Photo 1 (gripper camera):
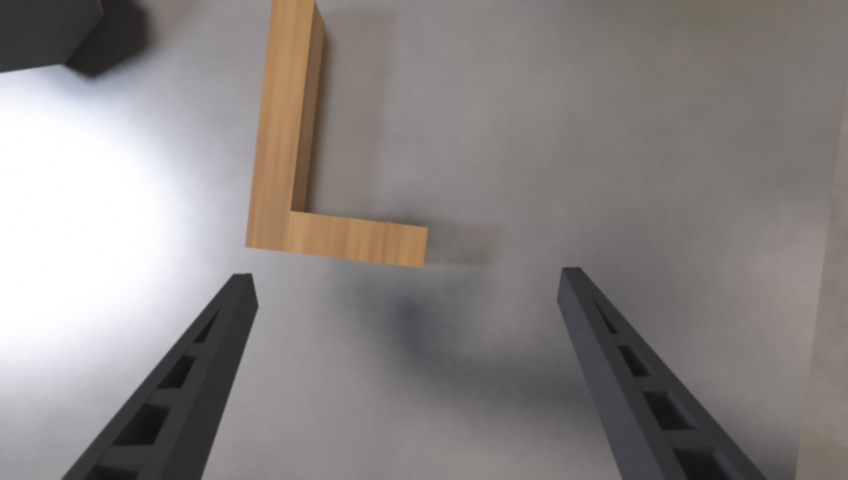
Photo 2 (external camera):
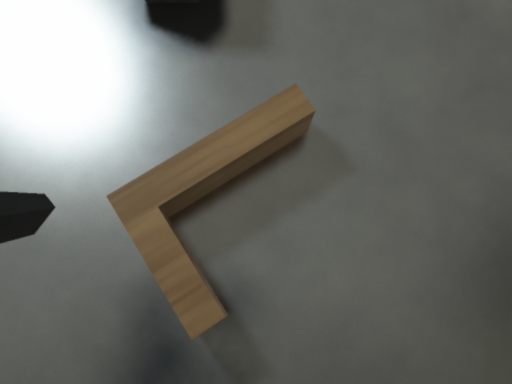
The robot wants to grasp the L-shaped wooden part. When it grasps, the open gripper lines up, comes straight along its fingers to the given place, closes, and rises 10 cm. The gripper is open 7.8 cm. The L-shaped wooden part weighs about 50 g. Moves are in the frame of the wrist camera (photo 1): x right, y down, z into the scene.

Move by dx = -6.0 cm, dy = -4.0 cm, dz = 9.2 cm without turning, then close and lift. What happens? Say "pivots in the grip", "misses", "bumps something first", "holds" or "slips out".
holds

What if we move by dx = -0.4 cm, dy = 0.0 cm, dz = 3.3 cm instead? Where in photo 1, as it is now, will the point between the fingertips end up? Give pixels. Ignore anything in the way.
(400, 278)

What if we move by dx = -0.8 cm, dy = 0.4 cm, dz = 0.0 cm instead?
(378, 303)

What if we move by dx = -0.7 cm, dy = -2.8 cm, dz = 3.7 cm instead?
(390, 192)

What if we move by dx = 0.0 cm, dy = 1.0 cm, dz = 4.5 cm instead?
(412, 303)
